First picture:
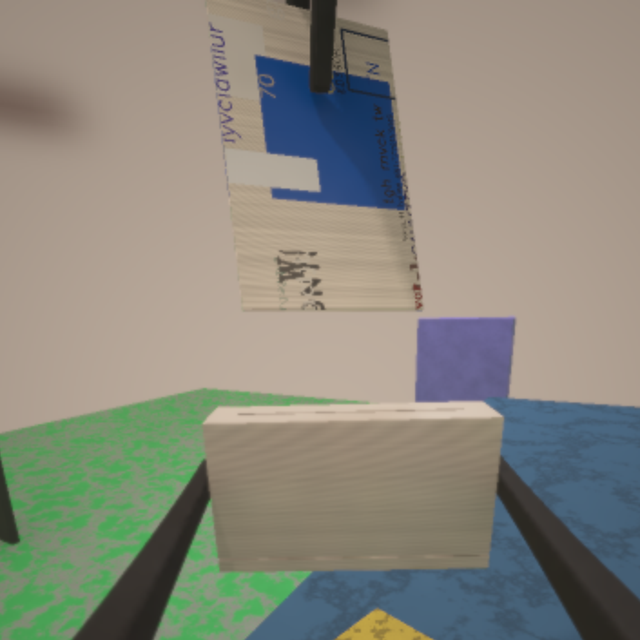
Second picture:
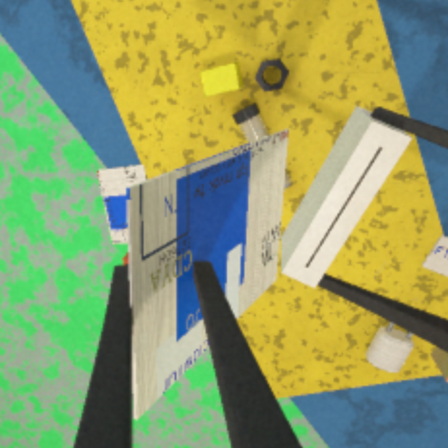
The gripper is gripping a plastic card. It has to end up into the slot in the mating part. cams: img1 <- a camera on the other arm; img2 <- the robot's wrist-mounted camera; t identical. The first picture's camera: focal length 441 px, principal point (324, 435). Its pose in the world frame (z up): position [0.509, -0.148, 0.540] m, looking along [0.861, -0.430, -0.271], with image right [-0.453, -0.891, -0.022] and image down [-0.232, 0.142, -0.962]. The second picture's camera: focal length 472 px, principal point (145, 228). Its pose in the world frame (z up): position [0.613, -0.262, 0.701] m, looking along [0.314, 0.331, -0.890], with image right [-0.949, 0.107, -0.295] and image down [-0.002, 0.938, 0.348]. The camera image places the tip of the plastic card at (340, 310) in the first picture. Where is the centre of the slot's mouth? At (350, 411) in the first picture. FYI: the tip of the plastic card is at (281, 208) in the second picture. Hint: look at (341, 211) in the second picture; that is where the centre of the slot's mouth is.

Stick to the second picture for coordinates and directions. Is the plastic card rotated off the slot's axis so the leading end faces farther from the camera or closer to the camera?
Farther
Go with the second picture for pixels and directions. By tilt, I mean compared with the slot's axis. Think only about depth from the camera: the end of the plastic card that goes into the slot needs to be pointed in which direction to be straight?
Toward the camera
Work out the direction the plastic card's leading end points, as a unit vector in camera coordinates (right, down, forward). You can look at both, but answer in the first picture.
[0.12, 0.99, -0.03]
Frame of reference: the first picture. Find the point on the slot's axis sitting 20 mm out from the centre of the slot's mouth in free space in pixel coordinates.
(349, 326)
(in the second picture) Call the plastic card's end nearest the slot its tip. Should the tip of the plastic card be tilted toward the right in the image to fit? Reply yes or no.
no
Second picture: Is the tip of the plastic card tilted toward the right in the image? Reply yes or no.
yes
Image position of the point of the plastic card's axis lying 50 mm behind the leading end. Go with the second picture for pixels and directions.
(213, 256)
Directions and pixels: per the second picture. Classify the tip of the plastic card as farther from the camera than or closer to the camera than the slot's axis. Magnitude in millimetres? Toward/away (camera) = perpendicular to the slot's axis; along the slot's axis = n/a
Closer, 13.2 mm
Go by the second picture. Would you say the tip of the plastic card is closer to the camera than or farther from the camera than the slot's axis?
Closer
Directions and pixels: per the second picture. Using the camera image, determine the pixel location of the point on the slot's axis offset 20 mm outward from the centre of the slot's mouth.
(348, 230)
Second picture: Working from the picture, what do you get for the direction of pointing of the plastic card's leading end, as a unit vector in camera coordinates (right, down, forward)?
[0.58, -0.29, 0.76]
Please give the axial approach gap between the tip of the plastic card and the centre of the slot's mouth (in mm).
22.4 mm
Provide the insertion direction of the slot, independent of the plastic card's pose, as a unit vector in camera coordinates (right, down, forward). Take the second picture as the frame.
[0.26, -0.37, 0.89]
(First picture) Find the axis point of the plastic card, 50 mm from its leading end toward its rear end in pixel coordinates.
(317, 134)
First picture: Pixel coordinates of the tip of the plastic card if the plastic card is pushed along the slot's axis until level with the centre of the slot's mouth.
(341, 390)
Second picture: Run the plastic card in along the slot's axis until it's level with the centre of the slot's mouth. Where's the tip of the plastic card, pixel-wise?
(281, 189)
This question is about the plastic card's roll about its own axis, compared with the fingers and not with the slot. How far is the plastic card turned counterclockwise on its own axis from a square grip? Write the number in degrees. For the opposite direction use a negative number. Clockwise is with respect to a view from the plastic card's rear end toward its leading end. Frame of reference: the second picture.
-2
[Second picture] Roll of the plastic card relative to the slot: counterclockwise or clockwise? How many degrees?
Counterclockwise, 23°
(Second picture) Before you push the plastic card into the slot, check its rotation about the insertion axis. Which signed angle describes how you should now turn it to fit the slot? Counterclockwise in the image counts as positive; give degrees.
-23°
